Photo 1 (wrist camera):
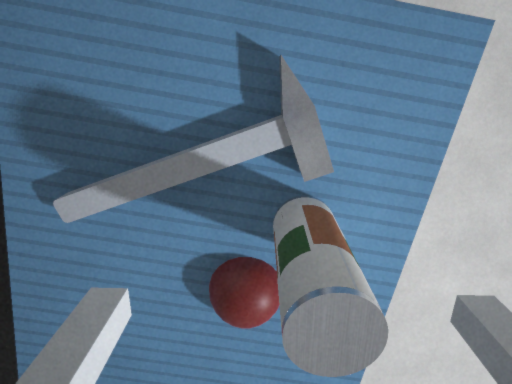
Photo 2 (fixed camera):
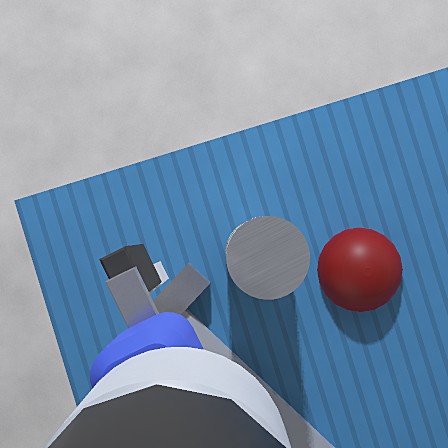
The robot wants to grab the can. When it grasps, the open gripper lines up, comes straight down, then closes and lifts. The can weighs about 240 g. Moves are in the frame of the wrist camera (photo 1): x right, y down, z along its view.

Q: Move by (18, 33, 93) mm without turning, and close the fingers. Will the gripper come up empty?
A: No

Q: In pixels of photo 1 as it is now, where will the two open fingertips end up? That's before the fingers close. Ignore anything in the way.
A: (223, 306) and (388, 309)

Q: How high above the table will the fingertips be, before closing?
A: 111 mm

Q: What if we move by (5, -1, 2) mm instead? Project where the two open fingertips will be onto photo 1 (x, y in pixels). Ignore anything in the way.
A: (149, 295) and (467, 302)

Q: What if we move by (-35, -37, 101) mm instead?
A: (133, 183) and (293, 186)

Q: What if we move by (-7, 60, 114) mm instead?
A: (185, 338) and (335, 341)

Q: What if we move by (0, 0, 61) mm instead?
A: (178, 259) and (377, 263)
